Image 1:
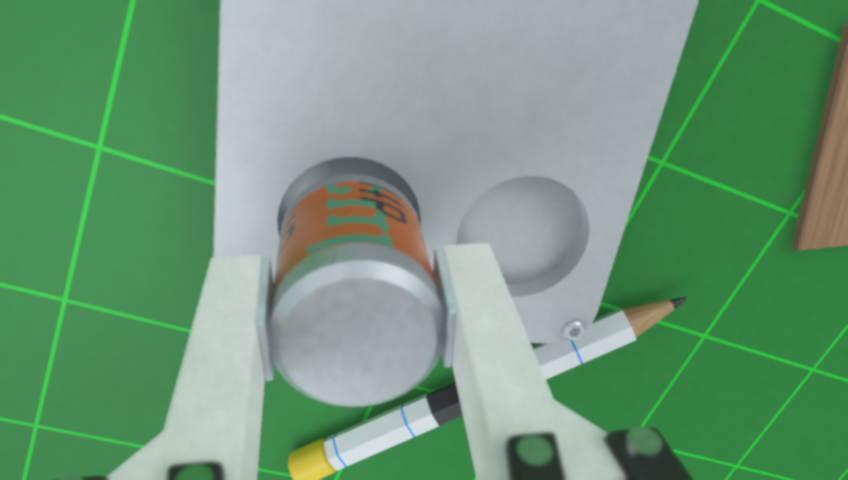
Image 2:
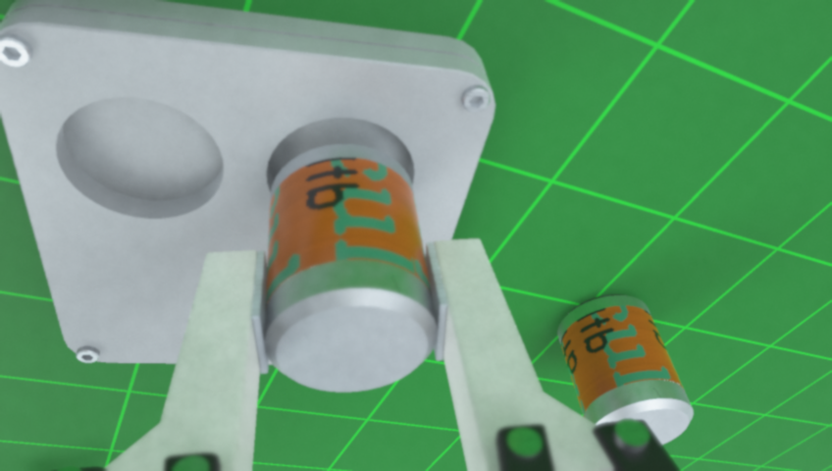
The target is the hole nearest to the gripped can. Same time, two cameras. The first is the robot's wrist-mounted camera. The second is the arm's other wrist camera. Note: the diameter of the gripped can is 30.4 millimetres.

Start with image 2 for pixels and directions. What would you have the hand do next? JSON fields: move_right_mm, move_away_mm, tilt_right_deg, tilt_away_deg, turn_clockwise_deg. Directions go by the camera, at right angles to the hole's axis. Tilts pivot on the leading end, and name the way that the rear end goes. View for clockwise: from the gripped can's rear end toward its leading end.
{"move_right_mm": 0.0, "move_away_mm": 0.0, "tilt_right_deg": 0, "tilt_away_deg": 0, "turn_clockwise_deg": 0}
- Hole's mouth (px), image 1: [350, 224]
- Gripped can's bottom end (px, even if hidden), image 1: [351, 234]
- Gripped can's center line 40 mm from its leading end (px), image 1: [358, 342]
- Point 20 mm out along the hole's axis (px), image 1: [353, 268]
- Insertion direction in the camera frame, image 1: [-0.13, -0.46, 0.88]
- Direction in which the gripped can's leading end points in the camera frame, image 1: [-0.13, -0.46, 0.88]
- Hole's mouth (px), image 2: [341, 177]
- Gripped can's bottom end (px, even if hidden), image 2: [342, 193]
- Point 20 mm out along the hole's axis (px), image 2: [345, 243]
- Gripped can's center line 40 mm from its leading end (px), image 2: [352, 348]
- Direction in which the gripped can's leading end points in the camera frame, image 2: [-0.12, -0.72, 0.68]
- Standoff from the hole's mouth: 5.2 mm
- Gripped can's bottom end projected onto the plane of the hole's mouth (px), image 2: [341, 177]
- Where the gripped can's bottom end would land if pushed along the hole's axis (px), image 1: [350, 224]
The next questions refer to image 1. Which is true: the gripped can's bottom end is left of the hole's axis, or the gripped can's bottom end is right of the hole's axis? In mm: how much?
0.0 mm
